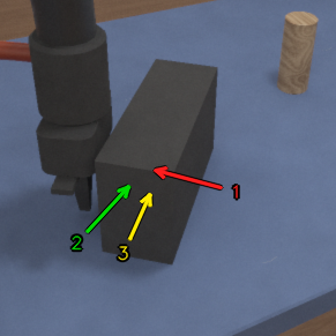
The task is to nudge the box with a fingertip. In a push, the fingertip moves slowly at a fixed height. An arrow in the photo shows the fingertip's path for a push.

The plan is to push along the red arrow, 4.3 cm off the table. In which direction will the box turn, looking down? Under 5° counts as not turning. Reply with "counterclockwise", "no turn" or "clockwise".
clockwise
